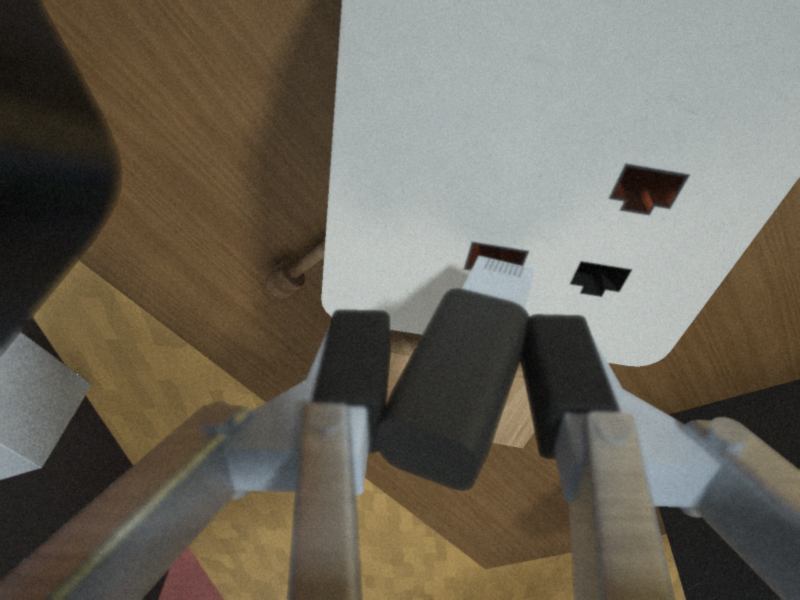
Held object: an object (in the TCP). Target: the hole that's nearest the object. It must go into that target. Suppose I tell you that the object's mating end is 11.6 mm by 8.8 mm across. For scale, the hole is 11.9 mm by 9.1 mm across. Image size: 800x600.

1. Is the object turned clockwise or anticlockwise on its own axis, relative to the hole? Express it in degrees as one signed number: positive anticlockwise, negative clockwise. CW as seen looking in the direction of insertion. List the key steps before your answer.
Across its tip, its midline runs from (477, 267) to (532, 281)
Matched to the hole, that would run from (478, 264) to (531, 284)
So it's rolled about 9° anticlockwise
=> 9
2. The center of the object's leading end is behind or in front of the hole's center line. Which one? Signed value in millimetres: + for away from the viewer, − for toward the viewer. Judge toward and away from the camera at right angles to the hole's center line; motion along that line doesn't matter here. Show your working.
Tip at (504, 274), hole at (495, 260)
Gap along the axis ≈ 10.0 mm
Pushed straight in, it lands at (501, 245)
Its miss has a component of 14.1 px toward the viewer
Scale that way ≈ 3.53 px/mm
Offset = 14.1 / 3.53 = 4.0 mm
=> -4.0
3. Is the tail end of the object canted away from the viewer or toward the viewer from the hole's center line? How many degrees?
5 degrees toward
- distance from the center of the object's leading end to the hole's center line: 4.3 mm
